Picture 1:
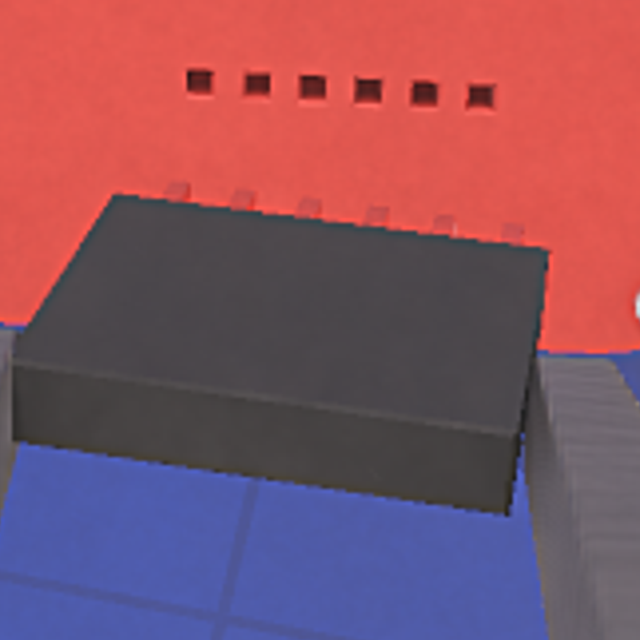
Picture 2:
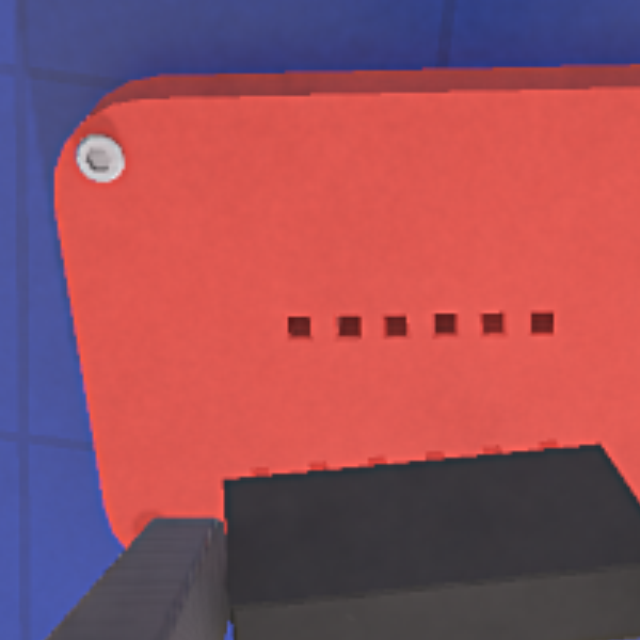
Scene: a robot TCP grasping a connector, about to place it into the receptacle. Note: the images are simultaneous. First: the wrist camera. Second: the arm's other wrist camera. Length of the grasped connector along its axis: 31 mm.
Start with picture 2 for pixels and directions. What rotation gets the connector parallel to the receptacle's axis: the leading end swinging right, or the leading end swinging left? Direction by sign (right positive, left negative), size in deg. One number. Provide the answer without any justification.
9

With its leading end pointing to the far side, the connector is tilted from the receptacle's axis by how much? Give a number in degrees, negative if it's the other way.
8

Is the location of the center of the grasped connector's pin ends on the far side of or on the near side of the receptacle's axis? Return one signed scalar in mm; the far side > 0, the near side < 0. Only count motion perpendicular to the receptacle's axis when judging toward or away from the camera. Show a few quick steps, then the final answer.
Picture 2: leading end at (405, 462), receptacle at (420, 325)
Picture 1: leading end at (344, 211), receptacle at (341, 91)
Let g be the gap along the axis, d the offset away from picture 2's camera, and s the offset to the right in picture 2
s ≈ 0.0 mm
In picture 2 it looks 12.0 mm out along the axis: 0.4 g + 0.92 d = 12.0
In picture 1 it looks 9.0 mm out along the axis: 0.3 g - 0.93 d - 0.22 s = 9.0
Solving: g = 30.0 mm, d = 0.0 mm
So: 0.0

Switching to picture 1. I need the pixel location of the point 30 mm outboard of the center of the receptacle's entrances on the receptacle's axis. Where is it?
(344, 210)

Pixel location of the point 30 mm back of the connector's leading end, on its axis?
(257, 428)

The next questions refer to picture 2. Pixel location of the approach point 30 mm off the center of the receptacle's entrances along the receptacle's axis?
(405, 461)

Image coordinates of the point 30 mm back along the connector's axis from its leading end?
(458, 615)

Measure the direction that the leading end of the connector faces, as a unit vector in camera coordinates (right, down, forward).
[-0.17, -0.39, 0.91]

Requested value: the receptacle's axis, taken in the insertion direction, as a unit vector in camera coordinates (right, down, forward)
[0.01, -0.50, 0.87]

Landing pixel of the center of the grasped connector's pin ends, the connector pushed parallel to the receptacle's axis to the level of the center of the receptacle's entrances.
(420, 325)

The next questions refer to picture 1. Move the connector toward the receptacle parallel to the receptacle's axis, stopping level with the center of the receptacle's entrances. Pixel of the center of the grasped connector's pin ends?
(341, 90)

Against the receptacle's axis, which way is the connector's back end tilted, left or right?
left
